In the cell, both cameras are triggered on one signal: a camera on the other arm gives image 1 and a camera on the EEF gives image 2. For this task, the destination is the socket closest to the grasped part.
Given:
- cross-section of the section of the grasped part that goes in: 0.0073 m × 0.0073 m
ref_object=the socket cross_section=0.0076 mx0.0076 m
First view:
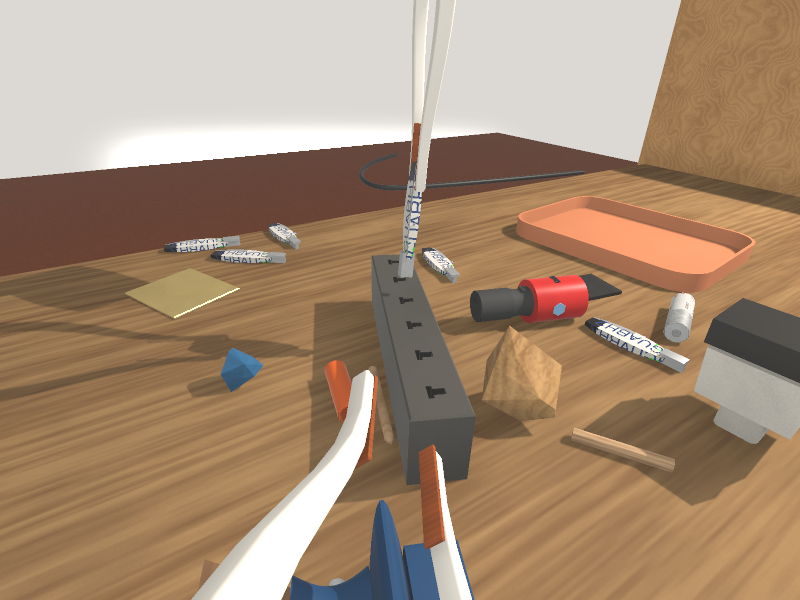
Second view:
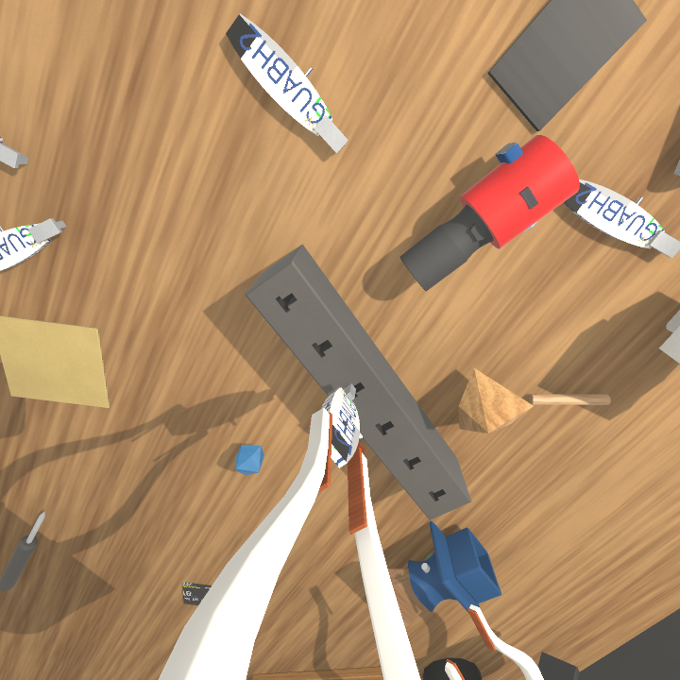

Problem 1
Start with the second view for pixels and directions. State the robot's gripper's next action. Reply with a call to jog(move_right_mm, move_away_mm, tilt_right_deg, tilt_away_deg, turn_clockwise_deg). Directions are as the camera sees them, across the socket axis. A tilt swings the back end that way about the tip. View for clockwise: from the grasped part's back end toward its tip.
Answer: jog(4.0, 6.0, 3, 15, 4)
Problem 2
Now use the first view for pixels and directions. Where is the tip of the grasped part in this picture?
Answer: [405, 276]
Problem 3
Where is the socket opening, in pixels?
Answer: [406, 300]
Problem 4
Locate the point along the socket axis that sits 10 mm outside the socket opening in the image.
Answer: [407, 284]
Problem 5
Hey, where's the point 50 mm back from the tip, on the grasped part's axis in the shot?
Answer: [414, 185]
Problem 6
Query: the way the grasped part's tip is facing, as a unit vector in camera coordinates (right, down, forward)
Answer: [-0.10, 0.96, 0.25]
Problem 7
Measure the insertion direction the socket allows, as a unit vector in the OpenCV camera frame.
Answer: [-0.02, 0.87, 0.49]
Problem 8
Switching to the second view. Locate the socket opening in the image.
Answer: [355, 389]
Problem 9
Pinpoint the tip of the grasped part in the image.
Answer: [347, 390]
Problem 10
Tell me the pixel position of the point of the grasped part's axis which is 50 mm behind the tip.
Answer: [337, 436]
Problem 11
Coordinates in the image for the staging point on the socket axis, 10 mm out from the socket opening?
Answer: [355, 400]
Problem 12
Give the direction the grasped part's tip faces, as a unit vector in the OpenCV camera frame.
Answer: [0.08, -0.17, 0.98]
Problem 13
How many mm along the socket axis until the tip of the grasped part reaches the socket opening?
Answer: 11.3 mm
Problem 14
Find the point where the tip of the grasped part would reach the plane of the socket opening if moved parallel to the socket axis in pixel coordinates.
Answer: [347, 377]
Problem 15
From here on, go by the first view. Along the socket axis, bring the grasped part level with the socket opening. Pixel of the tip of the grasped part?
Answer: [404, 294]
